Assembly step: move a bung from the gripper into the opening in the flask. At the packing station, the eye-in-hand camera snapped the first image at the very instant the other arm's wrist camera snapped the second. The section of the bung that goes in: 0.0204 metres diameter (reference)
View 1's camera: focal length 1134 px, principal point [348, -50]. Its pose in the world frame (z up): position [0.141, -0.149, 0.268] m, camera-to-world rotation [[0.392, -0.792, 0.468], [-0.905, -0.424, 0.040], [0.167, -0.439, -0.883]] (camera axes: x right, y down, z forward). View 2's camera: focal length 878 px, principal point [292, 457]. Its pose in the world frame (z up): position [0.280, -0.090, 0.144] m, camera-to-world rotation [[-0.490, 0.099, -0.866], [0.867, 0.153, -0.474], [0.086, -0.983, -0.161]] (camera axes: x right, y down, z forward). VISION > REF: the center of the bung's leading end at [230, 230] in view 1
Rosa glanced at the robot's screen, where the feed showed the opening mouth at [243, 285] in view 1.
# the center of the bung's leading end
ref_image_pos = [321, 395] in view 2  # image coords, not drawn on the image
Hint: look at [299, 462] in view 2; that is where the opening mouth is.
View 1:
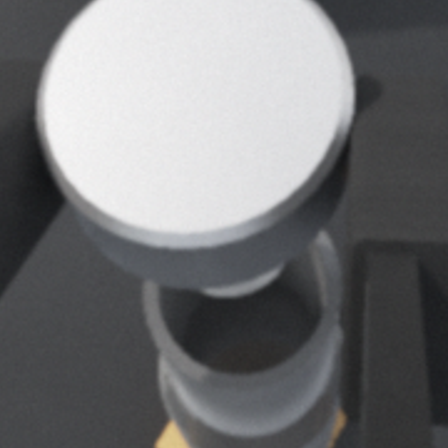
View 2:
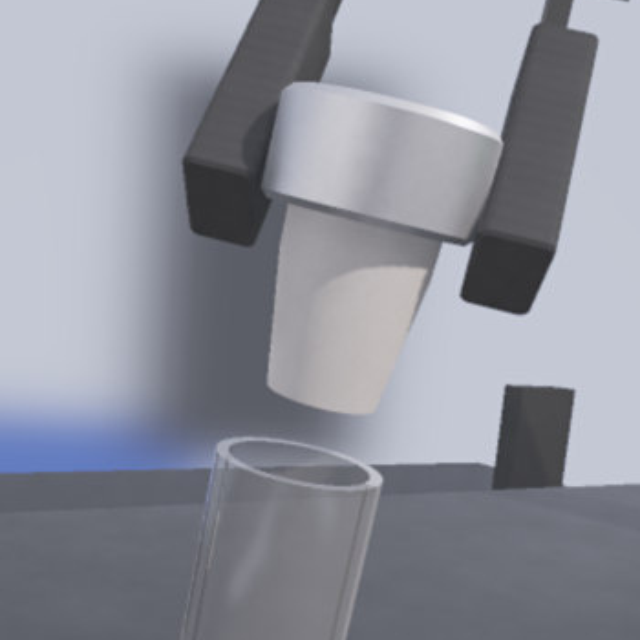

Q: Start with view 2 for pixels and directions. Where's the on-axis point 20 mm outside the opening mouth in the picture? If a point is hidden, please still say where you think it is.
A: [328, 326]
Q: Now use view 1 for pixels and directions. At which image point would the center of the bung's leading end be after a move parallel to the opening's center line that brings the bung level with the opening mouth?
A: [233, 256]
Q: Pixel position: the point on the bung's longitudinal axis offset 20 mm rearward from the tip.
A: [213, 165]
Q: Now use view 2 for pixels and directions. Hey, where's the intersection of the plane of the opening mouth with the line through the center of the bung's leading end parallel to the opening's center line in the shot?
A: [305, 469]
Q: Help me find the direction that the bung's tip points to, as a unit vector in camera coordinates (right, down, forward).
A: [-0.23, 0.93, 0.29]
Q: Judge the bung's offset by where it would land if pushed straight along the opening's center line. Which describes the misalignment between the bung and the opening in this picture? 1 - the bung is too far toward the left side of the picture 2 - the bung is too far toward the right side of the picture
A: 2
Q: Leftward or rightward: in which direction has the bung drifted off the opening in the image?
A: Rightward
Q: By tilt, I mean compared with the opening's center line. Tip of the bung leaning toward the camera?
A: No
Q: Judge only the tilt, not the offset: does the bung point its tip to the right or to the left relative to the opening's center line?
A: Left
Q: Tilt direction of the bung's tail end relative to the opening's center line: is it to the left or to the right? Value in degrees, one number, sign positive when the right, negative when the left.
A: +2
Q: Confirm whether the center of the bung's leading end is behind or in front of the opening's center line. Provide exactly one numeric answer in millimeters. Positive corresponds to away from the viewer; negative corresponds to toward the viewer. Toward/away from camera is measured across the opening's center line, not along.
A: -4
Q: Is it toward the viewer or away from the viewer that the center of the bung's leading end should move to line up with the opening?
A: Away
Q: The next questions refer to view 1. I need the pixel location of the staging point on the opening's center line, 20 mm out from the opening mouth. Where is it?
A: [237, 239]
